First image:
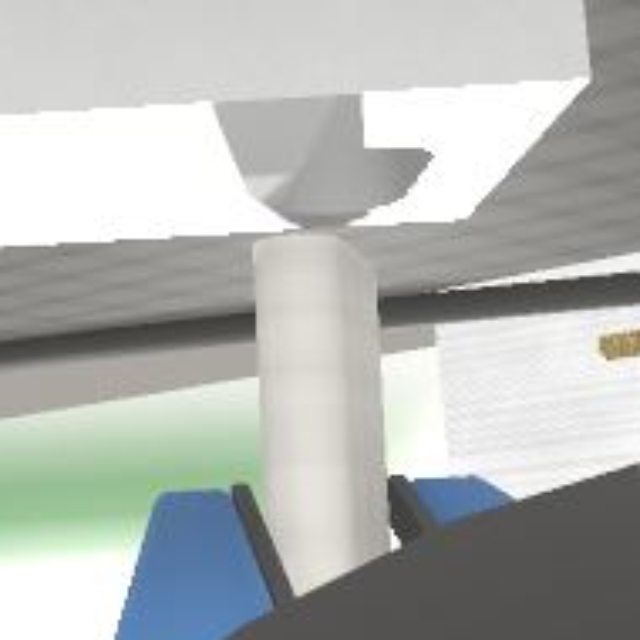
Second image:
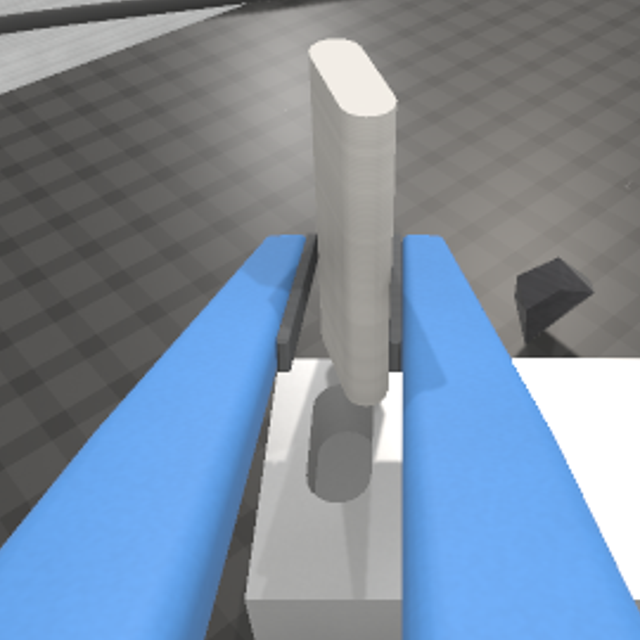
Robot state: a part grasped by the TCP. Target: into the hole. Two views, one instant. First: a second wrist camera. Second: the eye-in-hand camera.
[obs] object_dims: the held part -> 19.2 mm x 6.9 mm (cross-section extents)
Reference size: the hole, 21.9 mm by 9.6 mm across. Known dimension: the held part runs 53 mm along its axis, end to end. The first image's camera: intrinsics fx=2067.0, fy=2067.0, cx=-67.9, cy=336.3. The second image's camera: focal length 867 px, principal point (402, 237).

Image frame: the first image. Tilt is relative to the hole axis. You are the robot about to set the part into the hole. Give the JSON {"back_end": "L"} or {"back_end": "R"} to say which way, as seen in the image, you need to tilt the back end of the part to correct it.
{"back_end": "R"}
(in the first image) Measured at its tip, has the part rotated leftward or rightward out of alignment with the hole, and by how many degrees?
Rightward, 2°
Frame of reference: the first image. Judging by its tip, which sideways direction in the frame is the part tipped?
Right
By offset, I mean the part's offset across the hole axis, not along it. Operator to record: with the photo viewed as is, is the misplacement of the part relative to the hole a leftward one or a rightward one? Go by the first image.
Leftward
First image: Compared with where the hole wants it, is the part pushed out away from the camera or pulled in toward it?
Pushed out
